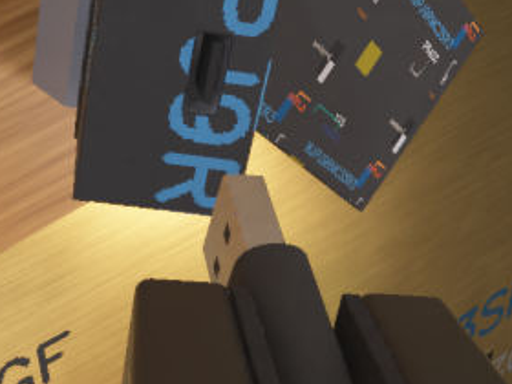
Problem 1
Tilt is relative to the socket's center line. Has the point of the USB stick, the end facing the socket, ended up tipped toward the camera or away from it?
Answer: Toward the camera

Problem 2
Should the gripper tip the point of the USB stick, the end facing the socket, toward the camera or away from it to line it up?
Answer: Away from it

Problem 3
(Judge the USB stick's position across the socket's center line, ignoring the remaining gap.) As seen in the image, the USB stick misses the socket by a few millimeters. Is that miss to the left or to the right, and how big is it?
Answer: To the left, 2 mm

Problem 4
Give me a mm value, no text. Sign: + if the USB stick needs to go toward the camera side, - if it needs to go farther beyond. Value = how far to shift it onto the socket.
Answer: 3

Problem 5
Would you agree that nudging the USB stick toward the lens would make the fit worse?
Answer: No

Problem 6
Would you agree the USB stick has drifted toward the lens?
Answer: No
